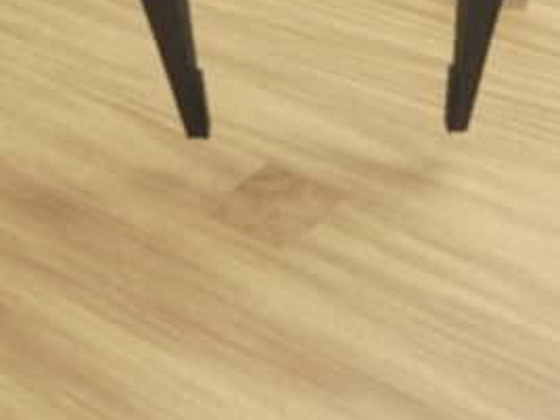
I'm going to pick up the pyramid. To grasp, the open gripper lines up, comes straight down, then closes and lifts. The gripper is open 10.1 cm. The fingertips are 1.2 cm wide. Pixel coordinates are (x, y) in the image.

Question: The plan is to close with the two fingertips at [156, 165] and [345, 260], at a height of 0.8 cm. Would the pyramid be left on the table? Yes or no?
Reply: Yes
